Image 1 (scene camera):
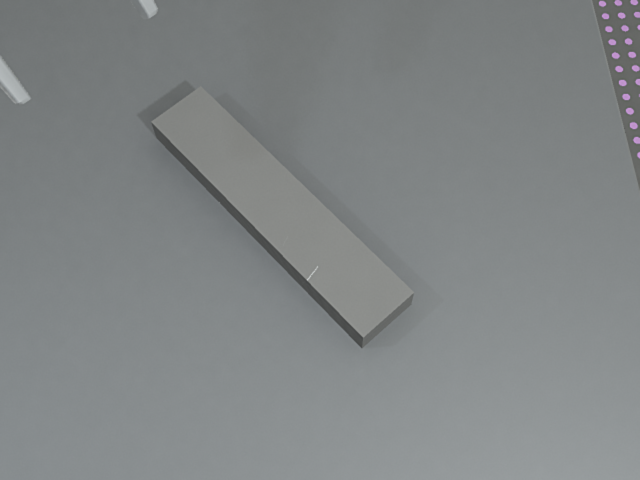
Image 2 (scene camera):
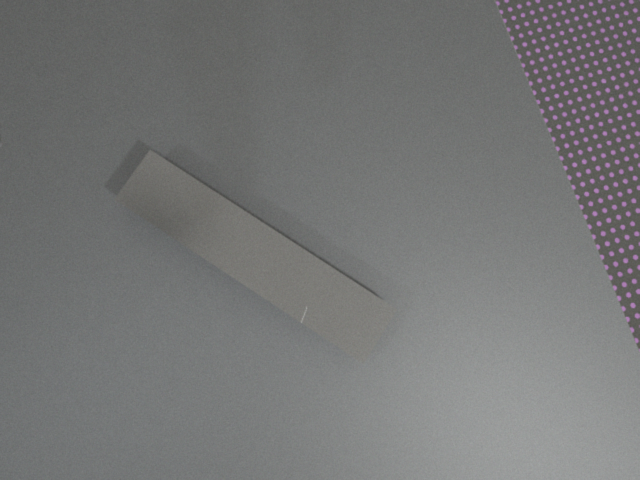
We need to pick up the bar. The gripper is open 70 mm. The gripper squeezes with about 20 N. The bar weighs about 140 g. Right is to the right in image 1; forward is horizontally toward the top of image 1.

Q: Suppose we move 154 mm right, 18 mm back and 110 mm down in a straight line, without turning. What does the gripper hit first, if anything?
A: Nothing
